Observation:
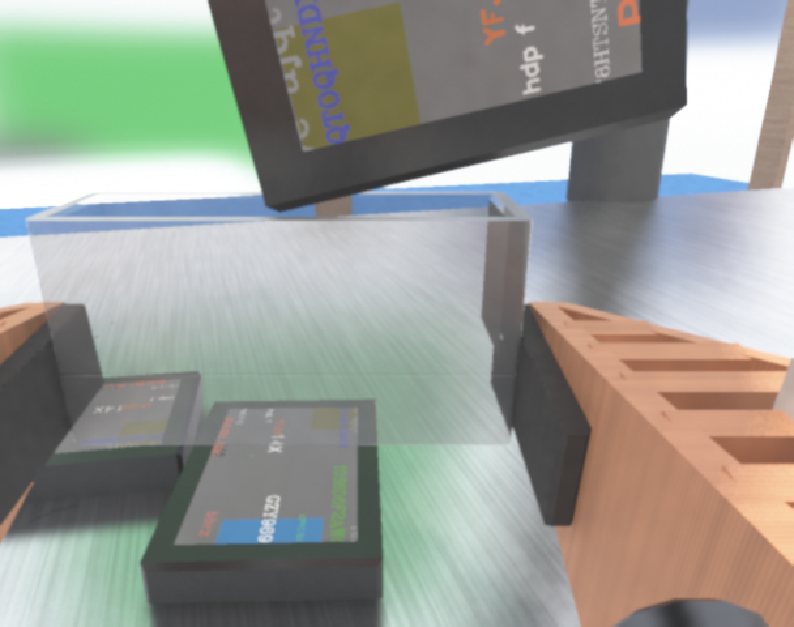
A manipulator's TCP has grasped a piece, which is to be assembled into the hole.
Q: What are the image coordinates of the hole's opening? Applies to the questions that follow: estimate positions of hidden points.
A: (289, 204)
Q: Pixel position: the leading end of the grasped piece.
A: (468, 160)
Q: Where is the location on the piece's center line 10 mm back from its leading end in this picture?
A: (453, 54)
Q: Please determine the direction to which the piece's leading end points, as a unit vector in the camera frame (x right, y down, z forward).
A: [0.21, 0.91, 0.37]
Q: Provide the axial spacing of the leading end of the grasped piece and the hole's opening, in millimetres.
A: 4.2 mm
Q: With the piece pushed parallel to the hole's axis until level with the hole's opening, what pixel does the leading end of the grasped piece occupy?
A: (466, 201)
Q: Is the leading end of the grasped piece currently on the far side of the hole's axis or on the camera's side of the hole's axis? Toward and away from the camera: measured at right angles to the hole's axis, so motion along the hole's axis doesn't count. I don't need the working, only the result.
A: Far side
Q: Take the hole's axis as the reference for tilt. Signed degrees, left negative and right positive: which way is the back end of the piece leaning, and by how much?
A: -12°
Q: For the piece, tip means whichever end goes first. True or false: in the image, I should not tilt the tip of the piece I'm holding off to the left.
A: False
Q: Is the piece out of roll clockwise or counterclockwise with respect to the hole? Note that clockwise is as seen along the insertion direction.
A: Counterclockwise
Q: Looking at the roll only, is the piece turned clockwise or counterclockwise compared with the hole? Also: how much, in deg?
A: Counterclockwise, 8°
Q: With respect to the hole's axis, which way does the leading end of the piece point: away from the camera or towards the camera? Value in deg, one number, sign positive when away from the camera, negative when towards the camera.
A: 1
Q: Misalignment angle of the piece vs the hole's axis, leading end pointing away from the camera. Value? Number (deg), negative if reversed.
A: 1
